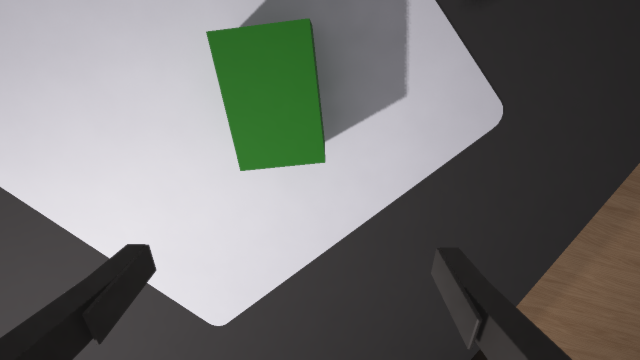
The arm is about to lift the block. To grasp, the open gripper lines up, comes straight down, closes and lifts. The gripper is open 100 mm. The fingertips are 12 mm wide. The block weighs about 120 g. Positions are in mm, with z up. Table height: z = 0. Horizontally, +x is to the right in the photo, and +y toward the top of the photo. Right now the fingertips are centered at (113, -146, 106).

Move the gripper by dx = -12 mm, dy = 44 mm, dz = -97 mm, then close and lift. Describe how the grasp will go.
It's held firmly, and lifts cleanly.
